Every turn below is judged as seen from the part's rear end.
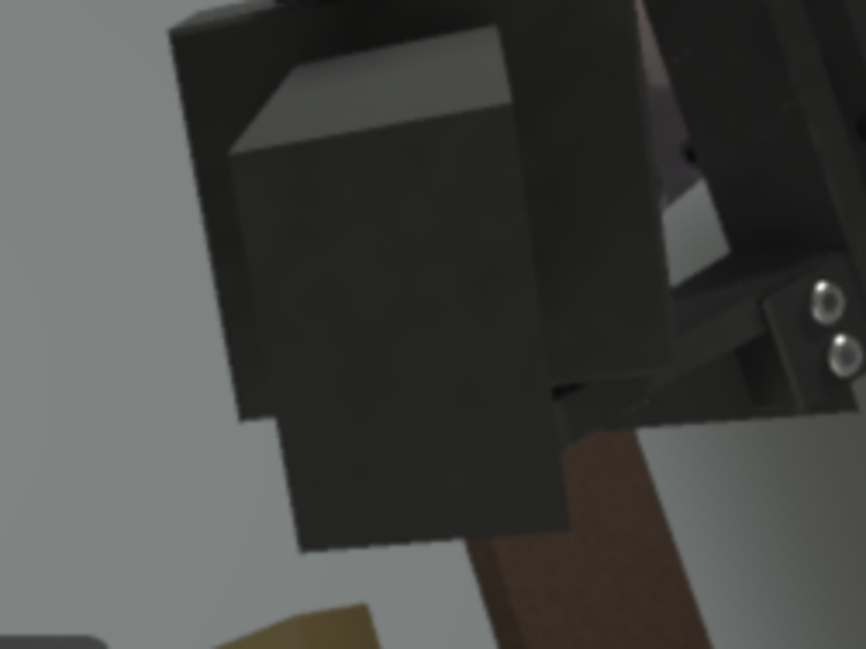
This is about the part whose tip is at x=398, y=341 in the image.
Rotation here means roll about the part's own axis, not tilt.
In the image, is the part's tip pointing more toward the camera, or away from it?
toward
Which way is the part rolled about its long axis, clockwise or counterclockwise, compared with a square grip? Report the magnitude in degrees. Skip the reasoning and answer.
counterclockwise, 11°
